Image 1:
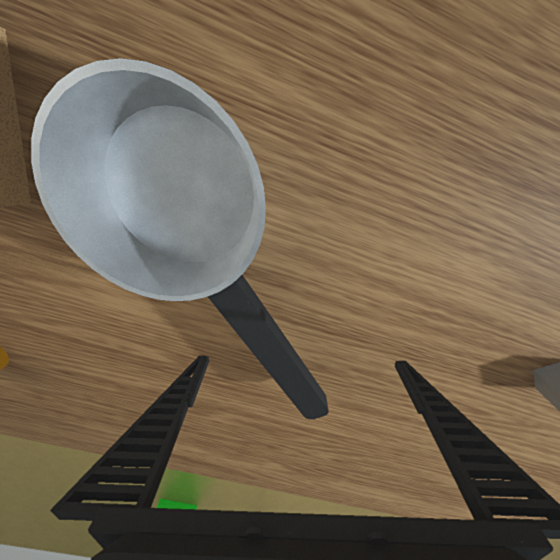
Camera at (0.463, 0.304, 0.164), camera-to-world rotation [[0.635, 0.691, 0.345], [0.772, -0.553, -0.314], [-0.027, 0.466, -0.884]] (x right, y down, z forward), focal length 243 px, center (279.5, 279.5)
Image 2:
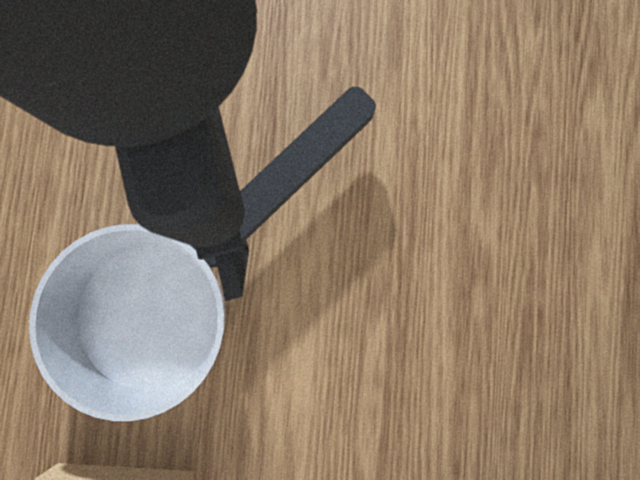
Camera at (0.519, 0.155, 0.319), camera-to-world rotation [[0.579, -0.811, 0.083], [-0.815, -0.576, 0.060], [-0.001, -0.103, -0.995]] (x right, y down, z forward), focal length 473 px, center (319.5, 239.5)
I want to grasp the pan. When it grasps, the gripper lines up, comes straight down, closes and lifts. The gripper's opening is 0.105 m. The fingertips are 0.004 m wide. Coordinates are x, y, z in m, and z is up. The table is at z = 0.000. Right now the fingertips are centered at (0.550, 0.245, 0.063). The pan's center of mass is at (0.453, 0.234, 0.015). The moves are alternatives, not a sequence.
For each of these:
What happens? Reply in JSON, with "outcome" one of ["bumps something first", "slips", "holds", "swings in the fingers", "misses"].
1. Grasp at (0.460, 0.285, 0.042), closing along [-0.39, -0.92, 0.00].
{"outcome": "misses"}
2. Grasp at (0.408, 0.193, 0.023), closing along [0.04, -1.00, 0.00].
{"outcome": "swings in the fingers"}
